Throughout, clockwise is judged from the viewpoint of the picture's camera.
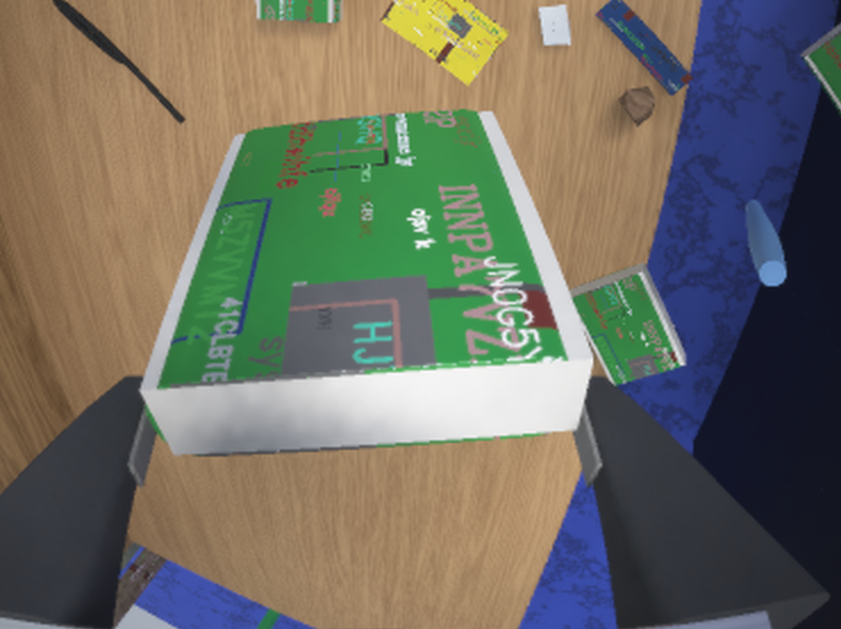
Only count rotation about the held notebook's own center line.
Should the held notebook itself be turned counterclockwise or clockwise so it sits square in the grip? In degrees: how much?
6° clockwise
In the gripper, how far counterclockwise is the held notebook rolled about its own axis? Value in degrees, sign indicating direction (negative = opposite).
6
